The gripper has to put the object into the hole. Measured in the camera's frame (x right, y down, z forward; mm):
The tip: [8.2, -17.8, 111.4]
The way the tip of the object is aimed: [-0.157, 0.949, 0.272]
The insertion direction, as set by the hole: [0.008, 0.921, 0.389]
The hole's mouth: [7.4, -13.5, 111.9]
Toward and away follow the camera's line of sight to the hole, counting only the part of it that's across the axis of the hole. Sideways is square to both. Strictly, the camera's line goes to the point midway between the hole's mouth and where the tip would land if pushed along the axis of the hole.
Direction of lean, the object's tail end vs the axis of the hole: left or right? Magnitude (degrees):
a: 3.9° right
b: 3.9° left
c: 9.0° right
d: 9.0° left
c

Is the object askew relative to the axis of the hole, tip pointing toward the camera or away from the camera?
toward

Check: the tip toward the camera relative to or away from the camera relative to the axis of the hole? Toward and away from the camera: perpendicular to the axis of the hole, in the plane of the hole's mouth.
away
